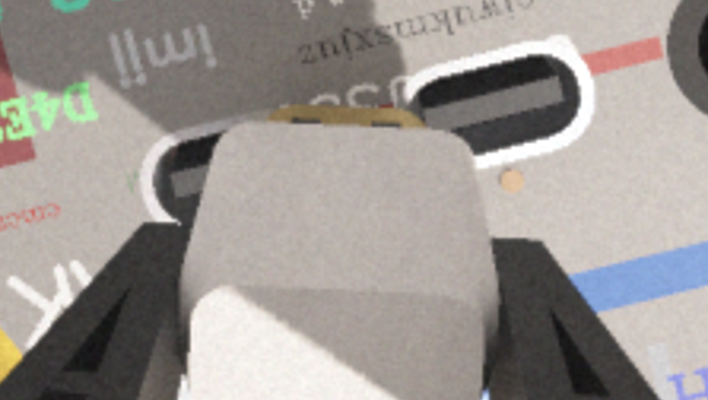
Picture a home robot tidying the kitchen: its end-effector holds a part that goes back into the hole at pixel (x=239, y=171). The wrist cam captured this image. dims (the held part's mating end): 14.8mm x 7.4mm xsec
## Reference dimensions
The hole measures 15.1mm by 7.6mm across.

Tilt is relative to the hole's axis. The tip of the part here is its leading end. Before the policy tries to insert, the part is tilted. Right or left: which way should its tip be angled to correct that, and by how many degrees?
Left, 2 degrees
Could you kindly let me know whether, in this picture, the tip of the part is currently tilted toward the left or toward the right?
The tip is tilted toward the right.
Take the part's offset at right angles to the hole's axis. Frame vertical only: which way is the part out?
Toward the top
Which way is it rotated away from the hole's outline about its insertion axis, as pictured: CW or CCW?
CW
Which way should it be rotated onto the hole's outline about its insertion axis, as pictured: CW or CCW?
CCW
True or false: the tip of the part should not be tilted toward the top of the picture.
True
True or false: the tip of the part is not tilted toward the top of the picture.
False
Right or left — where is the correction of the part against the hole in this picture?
Left
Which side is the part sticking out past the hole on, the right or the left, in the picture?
right
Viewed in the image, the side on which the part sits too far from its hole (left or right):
Right
